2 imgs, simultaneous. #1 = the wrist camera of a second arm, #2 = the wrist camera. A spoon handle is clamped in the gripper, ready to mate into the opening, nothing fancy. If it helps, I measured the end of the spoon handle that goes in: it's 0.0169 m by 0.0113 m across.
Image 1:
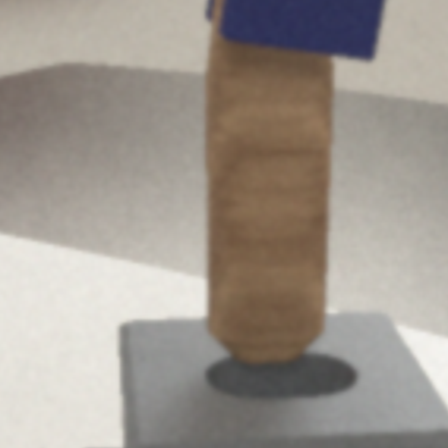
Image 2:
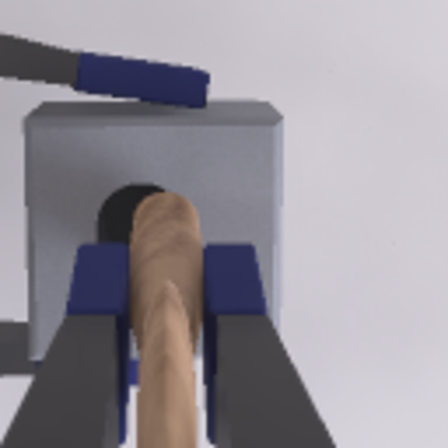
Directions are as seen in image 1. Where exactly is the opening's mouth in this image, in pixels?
(281, 374)

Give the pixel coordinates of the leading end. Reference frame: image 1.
(265, 353)

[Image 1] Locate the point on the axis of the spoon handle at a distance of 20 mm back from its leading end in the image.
(267, 220)

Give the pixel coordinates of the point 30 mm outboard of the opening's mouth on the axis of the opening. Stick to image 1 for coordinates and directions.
(287, 168)

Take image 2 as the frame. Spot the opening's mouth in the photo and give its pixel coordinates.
(141, 243)

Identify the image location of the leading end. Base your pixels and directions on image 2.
(166, 235)

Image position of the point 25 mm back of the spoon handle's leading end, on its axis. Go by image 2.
(166, 264)

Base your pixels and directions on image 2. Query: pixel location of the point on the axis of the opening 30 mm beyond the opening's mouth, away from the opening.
(137, 280)

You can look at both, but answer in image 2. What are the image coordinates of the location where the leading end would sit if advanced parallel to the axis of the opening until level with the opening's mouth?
(166, 234)

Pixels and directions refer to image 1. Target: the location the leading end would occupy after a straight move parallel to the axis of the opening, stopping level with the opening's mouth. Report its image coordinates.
(265, 362)

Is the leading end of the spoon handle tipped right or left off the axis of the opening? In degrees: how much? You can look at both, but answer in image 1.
0.3° right

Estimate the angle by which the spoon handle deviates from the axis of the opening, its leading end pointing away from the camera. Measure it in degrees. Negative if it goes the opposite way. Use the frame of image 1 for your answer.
-0.2

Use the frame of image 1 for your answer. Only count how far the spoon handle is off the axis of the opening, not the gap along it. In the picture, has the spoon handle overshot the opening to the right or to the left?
It has overshot to the left.

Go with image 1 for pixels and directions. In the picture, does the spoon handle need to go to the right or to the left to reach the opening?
It needs to go to the right.

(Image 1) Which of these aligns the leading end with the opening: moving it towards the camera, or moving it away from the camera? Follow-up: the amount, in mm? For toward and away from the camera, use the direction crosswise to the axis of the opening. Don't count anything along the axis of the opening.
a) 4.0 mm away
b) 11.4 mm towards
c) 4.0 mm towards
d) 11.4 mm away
c
